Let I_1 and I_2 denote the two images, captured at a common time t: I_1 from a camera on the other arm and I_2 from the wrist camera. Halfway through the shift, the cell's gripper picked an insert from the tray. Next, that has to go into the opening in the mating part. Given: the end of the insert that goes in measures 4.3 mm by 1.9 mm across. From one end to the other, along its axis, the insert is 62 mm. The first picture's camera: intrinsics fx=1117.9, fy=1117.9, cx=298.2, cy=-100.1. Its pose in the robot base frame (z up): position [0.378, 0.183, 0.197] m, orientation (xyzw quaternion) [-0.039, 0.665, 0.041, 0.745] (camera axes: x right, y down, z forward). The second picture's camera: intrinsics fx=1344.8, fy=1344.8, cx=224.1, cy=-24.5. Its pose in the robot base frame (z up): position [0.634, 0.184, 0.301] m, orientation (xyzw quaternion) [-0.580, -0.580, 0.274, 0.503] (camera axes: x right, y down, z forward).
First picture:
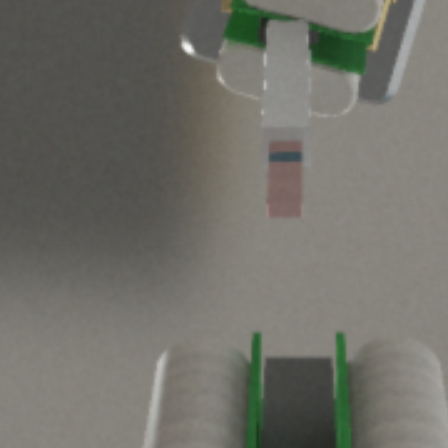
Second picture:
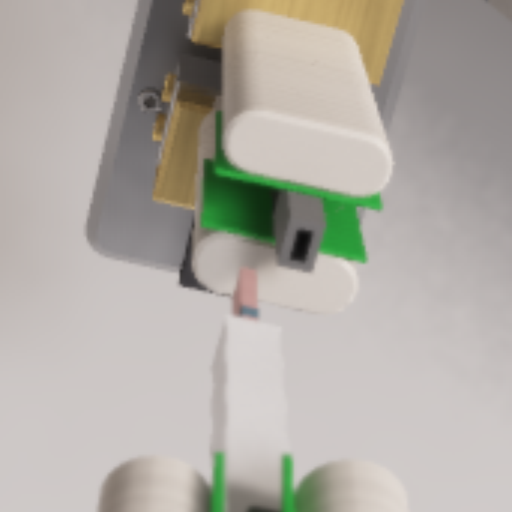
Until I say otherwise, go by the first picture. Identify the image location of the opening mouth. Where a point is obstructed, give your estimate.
x=298, y=374
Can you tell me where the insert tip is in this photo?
x=284, y=211
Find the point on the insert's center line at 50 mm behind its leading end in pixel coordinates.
x=288, y=31
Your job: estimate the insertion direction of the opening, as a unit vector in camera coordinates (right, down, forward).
[0.00, 0.32, -0.95]
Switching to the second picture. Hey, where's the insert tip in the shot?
x=244, y=283
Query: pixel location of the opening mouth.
x=301, y=245
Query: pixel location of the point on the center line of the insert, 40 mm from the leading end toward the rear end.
x=249, y=494
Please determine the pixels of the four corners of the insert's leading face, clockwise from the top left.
x=240, y=265, x=256, y=269, x=247, y=301, x=232, y=298
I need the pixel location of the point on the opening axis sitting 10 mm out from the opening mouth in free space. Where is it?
x=305, y=281
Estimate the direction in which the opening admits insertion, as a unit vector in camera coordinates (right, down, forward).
[0.00, -0.25, 0.97]
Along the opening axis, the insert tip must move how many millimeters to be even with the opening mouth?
17.7 mm
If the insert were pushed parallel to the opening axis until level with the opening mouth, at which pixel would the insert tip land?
x=242, y=220
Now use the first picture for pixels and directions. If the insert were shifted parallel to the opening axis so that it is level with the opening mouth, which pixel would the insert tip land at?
x=282, y=310
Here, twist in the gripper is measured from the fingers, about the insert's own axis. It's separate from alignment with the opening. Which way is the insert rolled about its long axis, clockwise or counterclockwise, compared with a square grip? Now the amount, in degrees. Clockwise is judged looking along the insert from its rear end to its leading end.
clockwise, 13.8°
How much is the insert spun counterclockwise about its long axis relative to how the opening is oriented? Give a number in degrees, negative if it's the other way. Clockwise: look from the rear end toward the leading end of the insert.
-0.5
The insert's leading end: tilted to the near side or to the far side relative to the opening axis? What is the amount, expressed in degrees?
0.0°
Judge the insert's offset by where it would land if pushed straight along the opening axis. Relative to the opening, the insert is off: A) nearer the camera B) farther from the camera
A
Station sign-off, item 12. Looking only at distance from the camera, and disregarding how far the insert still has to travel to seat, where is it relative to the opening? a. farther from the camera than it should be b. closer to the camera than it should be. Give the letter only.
b
